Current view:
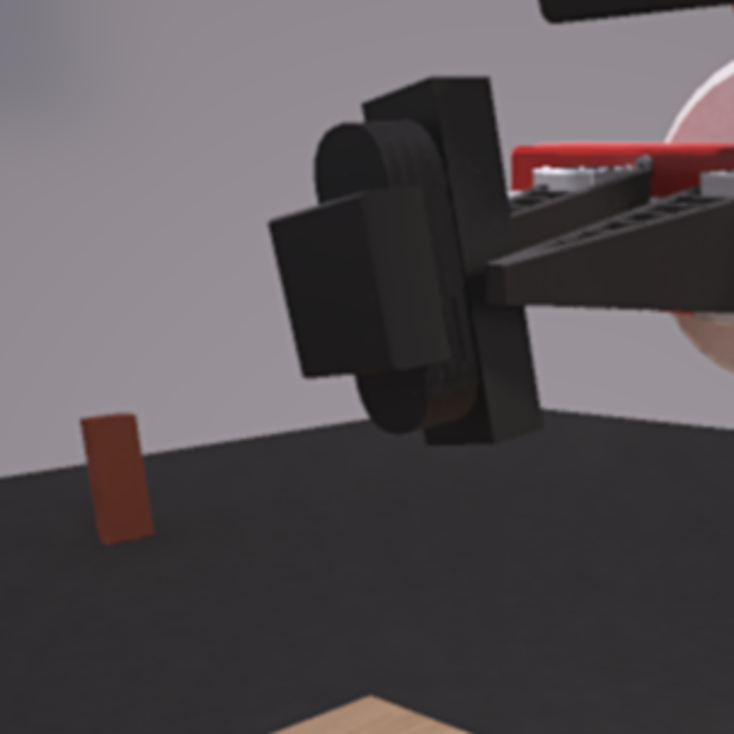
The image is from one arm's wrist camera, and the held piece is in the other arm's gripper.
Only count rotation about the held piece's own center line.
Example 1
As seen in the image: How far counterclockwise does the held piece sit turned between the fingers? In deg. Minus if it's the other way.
11
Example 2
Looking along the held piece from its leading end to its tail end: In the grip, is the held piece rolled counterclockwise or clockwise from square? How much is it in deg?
Counterclockwise, 11°
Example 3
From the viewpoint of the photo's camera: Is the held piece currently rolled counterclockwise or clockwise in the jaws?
Counterclockwise
